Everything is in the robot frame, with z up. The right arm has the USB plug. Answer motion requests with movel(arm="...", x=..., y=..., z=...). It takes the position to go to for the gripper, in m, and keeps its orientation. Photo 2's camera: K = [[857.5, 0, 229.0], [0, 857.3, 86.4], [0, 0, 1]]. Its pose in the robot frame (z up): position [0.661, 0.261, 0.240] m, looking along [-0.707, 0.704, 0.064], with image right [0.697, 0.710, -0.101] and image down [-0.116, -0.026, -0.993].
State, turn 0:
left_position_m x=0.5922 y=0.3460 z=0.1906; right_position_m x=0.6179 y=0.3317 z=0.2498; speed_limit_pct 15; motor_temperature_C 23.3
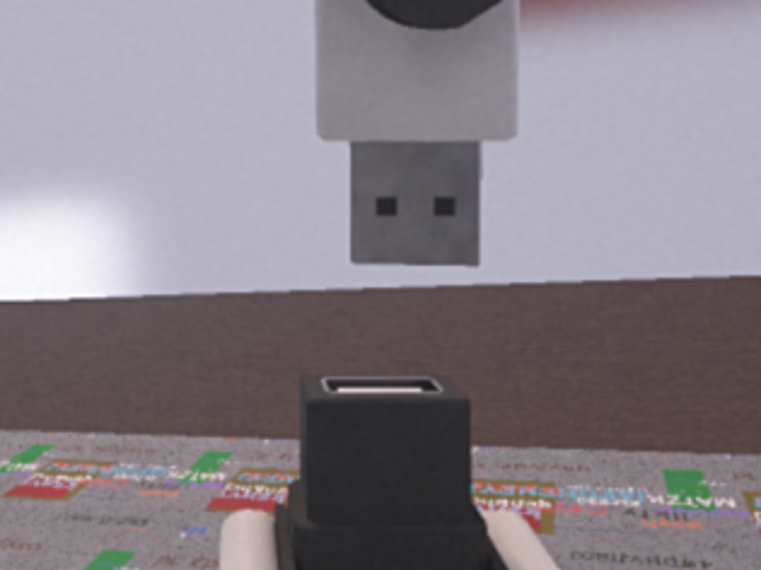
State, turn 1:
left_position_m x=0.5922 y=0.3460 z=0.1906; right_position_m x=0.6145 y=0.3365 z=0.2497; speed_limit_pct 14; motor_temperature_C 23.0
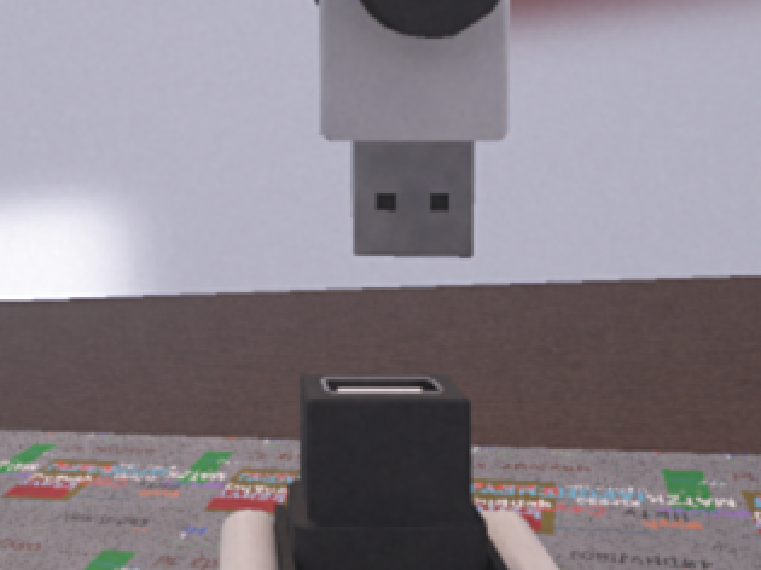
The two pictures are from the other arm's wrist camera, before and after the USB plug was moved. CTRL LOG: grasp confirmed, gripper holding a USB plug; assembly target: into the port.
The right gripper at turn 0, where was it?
x=0.6179 y=0.3317 z=0.2498
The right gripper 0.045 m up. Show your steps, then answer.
Now at x=0.6145 y=0.3365 z=0.2497
Move by x=0.0000 y=0.0000 z=0.0450
x: 0.6145 + 0.0000 = 0.6145
y: 0.3365 + 0.0000 = 0.3365
z: 0.2497 + 0.0450 = 0.2947
Answer: movel(arm="right", x=0.6145, y=0.3365, z=0.2947)
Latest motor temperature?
23.0 C
